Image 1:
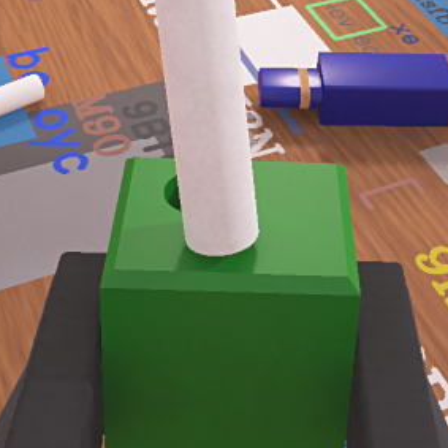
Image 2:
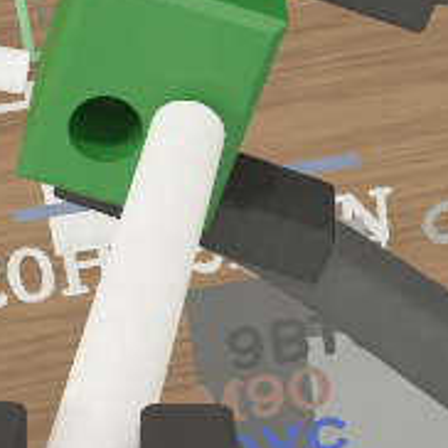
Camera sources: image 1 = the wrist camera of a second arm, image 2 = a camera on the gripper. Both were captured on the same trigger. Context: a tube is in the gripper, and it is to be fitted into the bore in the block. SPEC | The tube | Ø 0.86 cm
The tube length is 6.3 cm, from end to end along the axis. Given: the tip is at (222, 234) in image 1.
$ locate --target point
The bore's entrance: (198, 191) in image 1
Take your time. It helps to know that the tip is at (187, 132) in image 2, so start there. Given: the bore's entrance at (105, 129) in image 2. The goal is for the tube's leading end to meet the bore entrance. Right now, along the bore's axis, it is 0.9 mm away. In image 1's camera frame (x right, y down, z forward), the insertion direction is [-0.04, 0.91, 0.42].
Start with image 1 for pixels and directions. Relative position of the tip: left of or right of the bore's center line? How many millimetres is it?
right, 2.9 mm
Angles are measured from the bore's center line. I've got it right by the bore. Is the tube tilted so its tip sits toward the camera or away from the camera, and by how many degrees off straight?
Tip toward the camera, 7.1°
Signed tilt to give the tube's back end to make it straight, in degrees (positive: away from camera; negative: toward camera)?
-7.1°
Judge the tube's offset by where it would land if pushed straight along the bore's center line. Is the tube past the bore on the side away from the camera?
No
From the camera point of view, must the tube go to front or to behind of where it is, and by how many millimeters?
To behind, 9.1 mm
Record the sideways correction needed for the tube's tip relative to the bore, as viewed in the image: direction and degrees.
Left, 7.3°
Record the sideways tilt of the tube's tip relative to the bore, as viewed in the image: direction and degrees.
Right, 7.3°
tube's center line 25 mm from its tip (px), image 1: (198, 36)
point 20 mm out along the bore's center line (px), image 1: (201, 52)
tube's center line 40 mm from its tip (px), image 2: (121, 362)
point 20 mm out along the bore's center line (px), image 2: (96, 219)
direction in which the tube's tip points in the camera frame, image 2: [0.20, -0.47, 0.86]
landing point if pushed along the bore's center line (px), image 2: (187, 128)
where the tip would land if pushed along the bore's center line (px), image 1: (221, 240)
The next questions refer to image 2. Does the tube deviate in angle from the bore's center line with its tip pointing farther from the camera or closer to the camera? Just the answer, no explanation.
closer
